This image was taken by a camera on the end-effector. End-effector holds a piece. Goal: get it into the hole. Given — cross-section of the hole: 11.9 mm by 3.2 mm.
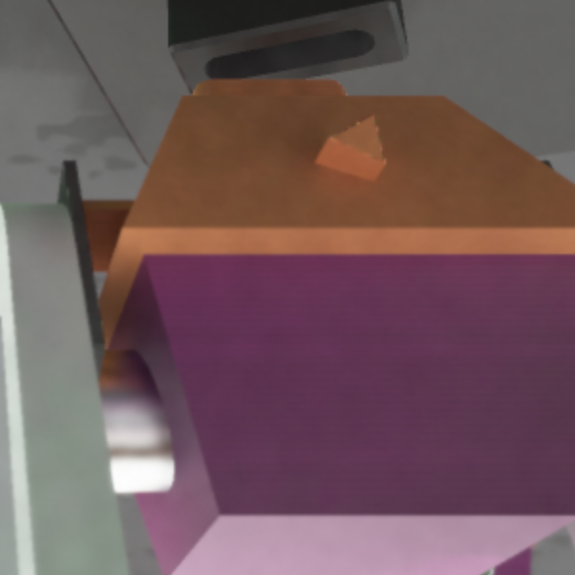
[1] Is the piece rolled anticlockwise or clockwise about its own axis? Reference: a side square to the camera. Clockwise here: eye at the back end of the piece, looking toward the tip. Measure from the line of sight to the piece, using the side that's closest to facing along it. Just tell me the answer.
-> Clockwise
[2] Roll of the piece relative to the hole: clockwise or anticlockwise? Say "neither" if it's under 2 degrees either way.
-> Clockwise
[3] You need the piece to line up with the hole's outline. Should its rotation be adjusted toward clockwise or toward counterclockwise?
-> It should be adjusted toward counterclockwise.
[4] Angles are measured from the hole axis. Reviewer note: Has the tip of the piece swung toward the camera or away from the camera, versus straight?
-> The tip has swung 3° toward the camera.
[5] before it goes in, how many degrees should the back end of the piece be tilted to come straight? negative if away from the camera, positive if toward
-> +3°
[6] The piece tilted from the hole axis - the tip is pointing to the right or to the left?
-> Left
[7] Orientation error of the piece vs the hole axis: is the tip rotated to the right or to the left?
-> Left
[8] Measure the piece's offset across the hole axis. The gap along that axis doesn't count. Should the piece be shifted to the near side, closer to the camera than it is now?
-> Yes
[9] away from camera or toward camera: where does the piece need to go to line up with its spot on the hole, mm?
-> toward camera, 1.6 mm
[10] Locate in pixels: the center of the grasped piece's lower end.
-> (267, 87)
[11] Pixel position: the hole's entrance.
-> (287, 56)
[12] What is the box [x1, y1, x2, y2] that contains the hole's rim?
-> [203, 30, 375, 81]
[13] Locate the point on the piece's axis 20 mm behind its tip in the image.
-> (316, 346)
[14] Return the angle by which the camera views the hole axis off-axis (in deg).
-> 53 degrees
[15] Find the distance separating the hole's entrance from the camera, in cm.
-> 9.5 cm
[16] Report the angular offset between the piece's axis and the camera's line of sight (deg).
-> 58 degrees
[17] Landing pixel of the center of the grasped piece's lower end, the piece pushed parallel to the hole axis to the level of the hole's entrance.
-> (266, 71)
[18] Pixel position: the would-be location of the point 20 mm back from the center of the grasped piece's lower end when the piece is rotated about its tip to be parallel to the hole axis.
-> (284, 341)
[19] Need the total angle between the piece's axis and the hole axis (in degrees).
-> 6 degrees
